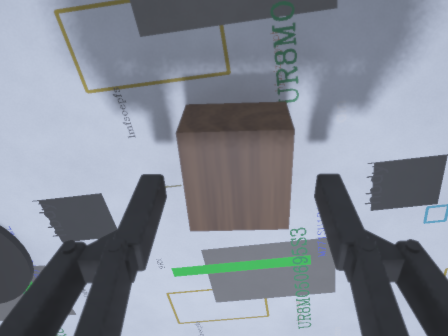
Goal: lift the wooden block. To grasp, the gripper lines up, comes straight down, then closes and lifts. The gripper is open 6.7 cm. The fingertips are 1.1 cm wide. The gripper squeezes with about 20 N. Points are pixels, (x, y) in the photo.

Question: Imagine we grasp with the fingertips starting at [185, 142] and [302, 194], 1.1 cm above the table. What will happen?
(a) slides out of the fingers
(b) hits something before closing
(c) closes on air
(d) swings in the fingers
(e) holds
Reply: b
